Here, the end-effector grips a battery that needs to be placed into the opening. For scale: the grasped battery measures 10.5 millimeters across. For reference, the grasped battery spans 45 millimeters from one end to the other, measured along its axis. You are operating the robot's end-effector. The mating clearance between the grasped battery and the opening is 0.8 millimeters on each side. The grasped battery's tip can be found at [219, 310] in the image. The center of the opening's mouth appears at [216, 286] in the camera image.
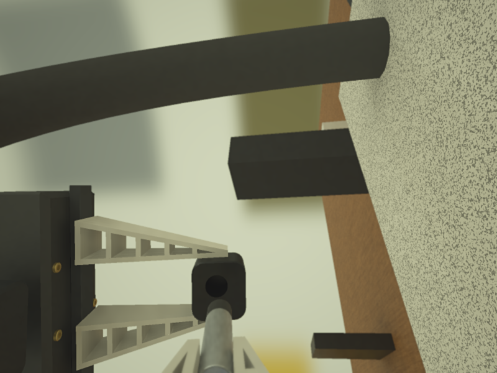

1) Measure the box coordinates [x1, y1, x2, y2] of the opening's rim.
[205, 275, 227, 297]

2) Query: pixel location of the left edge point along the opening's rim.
[205, 285]

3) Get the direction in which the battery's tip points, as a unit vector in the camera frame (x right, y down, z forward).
[-0.08, 0.00, 1.00]

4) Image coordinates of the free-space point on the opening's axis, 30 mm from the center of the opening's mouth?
[213, 311]

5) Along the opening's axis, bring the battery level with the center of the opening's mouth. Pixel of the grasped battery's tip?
[221, 286]

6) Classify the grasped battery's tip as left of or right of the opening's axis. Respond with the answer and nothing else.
right

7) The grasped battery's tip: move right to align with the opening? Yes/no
no
